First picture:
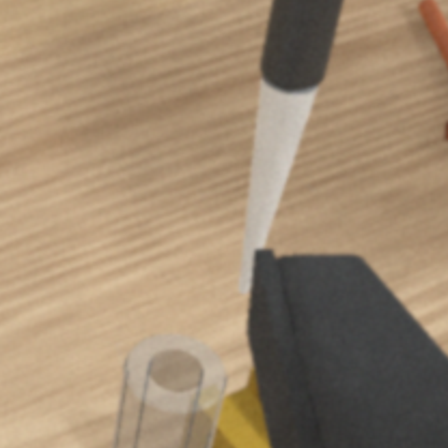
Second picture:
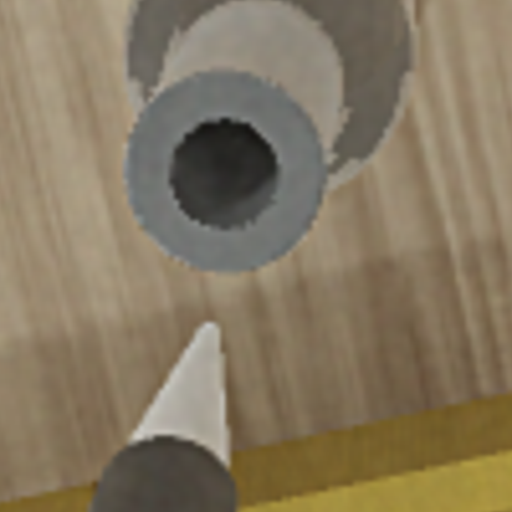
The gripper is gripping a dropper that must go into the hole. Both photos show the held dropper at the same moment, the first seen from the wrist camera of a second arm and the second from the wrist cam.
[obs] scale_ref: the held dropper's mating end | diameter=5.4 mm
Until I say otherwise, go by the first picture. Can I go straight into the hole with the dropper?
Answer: Not yet. Move the dropper 5 mm left and 3 mm towards the camera. Then guide it straight in.
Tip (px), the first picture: (243, 290)
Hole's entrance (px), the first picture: (175, 370)
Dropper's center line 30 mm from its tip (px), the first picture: (292, 69)
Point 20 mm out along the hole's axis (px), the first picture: (199, 247)
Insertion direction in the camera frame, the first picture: [-0.03, 0.74, 0.67]
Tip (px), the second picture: (209, 331)
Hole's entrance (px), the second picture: (224, 174)
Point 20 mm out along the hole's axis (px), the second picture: (196, 249)
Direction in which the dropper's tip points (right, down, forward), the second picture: [0.04, -0.37, 0.93]
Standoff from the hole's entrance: 12 mm
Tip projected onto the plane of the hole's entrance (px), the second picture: (225, 281)
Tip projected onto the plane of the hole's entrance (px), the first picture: (226, 360)
